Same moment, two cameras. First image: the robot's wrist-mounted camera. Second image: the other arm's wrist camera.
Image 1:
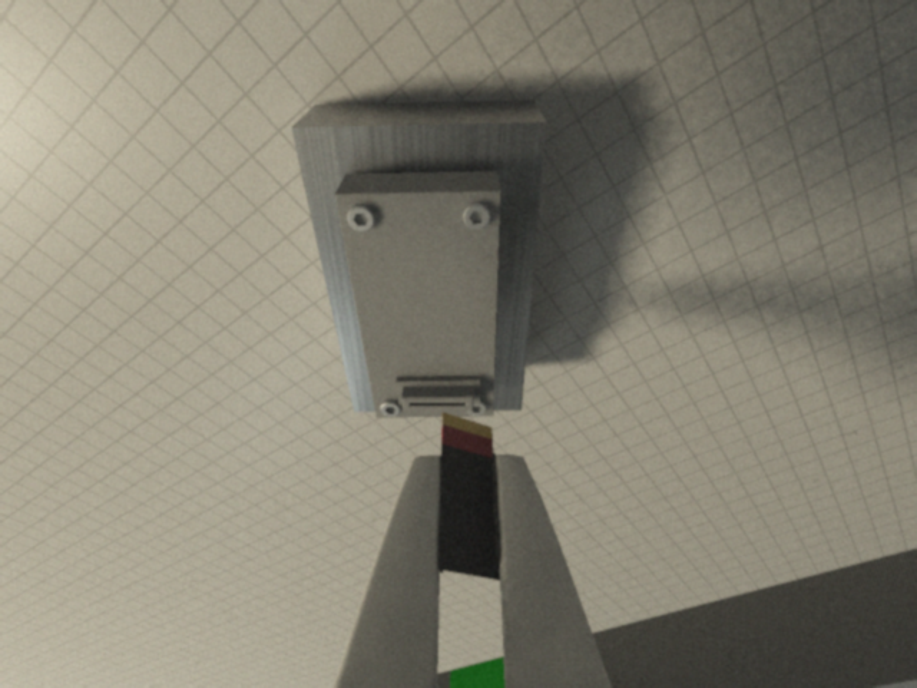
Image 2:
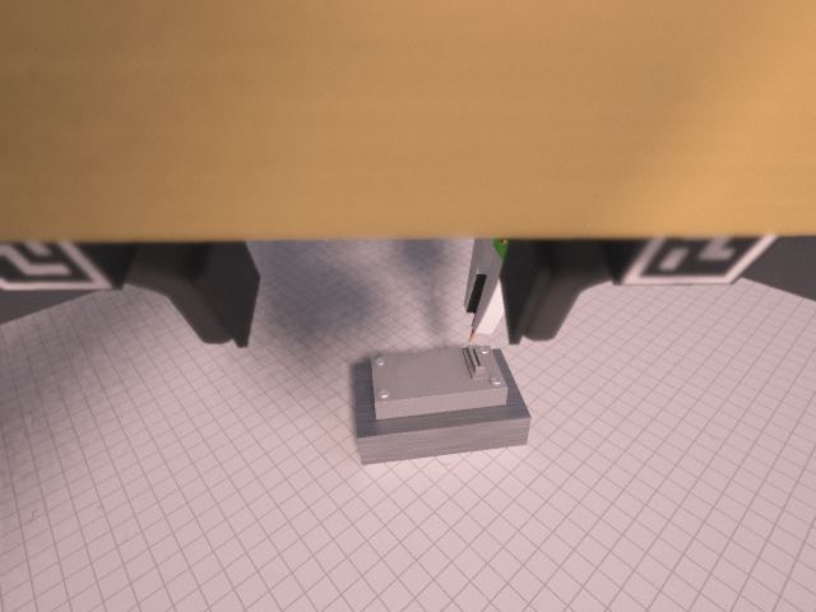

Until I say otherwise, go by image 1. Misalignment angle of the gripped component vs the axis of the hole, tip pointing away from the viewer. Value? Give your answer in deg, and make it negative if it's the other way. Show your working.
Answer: Tip at (467, 420)
30 mm back along its center line: (468, 525)
If it were straight, that would be at (468, 515)
The difference has a component of 11.3 px away from the viewer
At about 2.36 px/mm, that's 11.3 / 2.36 = 4.8 mm
Its rear end leans asin(4.8 / 30) = 9° that way, so its tip points toward the viewer
Answer: -9
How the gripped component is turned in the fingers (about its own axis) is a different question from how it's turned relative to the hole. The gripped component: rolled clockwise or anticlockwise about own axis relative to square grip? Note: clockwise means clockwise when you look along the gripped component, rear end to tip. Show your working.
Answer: Across its tip, its midline runs from (442, 412) to (491, 427)
Square in the fingers, that would run from (439, 420) to (495, 419)
So it's rolled about 30° clockwise
Answer: clockwise
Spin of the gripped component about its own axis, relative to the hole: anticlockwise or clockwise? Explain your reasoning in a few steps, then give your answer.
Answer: Across its tip, its midline runs from (442, 412) to (491, 427)
Matched to the hole, that would run from (439, 420) to (495, 419)
So it's rolled about 30° clockwise
Answer: clockwise
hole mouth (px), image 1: (437, 404)
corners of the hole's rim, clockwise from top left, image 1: (409, 403), (465, 403), (465, 405), (410, 406)
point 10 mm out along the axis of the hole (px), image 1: (436, 430)
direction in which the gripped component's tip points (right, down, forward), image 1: [0.00, -0.74, 0.68]
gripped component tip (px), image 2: (472, 337)
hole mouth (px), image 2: (475, 355)
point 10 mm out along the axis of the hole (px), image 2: (476, 342)
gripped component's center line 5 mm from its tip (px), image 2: (474, 331)
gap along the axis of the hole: 6.6 mm
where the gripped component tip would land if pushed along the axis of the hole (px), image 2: (471, 346)
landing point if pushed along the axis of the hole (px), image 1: (467, 403)
